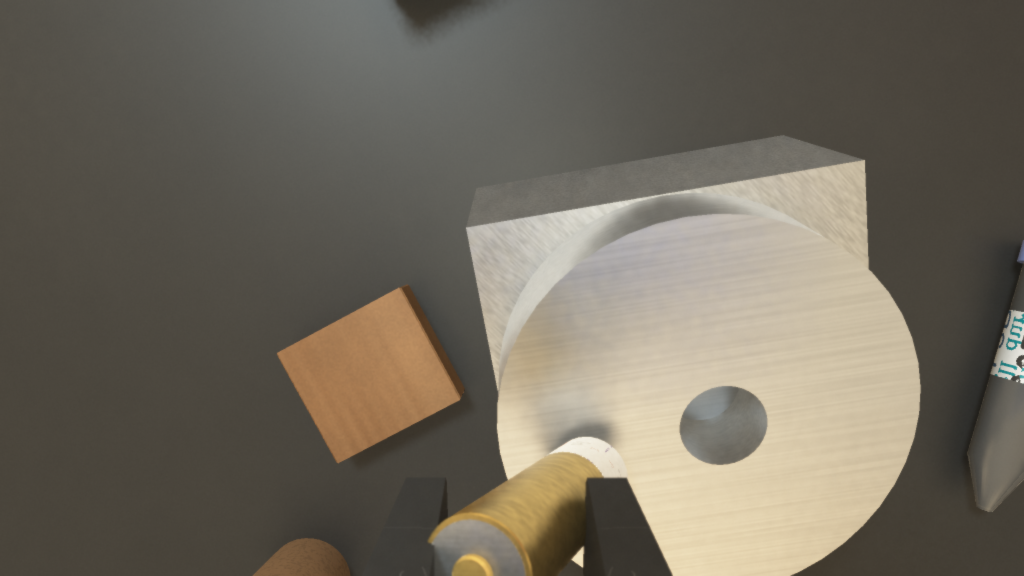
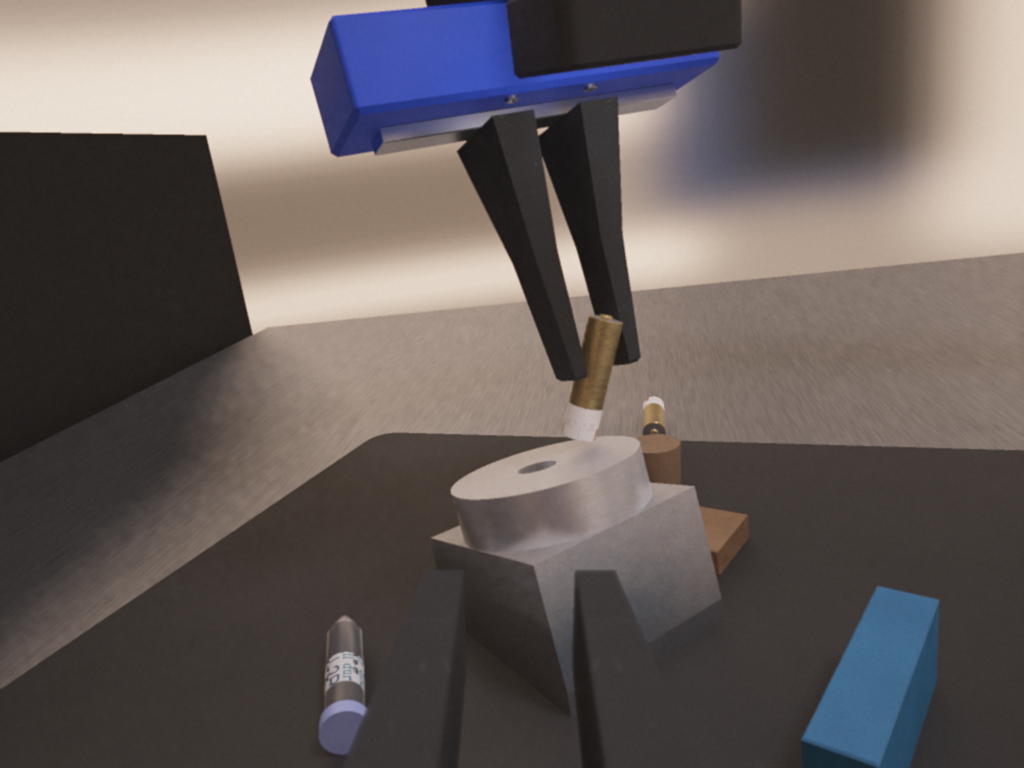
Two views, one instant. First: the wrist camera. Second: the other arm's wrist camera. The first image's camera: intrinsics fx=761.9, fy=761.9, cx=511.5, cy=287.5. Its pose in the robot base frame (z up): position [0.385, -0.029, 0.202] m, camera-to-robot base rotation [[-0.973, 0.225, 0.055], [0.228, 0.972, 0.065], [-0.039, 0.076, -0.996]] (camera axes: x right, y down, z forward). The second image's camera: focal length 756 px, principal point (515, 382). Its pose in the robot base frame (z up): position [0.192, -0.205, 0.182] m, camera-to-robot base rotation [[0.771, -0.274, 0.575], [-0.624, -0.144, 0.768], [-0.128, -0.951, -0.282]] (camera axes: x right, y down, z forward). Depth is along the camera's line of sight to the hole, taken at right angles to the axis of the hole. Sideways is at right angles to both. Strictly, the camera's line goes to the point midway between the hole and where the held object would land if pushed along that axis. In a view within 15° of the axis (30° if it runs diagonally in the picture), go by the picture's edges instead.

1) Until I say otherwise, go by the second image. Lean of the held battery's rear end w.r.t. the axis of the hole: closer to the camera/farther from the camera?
closer

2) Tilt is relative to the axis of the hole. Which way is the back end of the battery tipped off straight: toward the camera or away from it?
The back end is tipped toward the camera.

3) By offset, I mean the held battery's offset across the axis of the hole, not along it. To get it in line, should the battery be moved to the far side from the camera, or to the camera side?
To the camera side, 16.9 mm.

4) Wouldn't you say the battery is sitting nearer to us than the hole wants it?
No

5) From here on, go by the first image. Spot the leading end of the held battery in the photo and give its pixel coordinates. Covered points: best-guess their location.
(589, 476)

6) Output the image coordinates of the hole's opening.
(723, 426)

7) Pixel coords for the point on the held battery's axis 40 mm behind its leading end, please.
(506, 547)

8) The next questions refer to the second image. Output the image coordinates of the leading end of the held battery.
(578, 436)

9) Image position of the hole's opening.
(536, 467)

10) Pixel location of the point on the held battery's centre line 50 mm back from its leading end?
(605, 318)

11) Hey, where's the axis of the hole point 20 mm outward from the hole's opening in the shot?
(524, 418)

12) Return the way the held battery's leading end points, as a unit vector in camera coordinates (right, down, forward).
[-0.20, 0.96, 0.20]

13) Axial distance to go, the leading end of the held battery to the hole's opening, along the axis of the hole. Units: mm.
4.7 mm

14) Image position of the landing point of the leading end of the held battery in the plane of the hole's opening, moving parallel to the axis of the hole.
(581, 447)

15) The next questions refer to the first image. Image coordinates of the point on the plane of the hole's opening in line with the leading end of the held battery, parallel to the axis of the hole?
(587, 463)

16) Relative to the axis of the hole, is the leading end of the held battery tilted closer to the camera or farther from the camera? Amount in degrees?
farther, 23 deg

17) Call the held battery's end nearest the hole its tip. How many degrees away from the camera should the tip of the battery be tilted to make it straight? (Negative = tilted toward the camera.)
-23°
